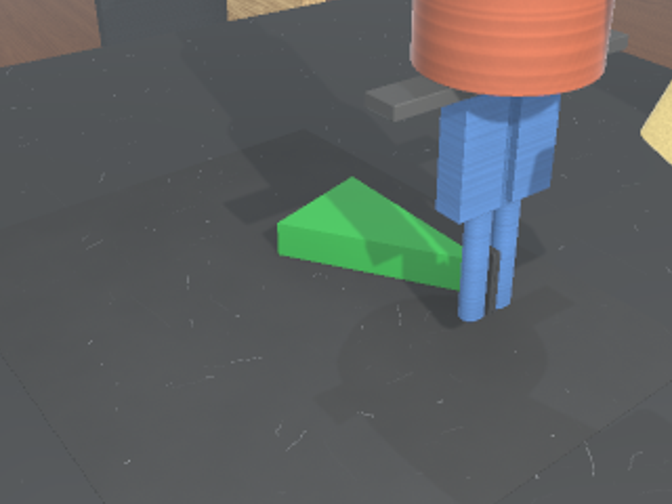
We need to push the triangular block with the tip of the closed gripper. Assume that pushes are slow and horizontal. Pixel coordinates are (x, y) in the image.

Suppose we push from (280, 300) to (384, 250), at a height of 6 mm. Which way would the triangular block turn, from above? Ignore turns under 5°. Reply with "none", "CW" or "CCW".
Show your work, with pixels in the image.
In the image, it goes mostly right.
The center of mass is at (368, 234). Projected to the push's height, it's at (368, 239).
The push's line passes below the center of mass.
Pushing right, below the center of mass, turns it counterclockwise.
Answer: CCW
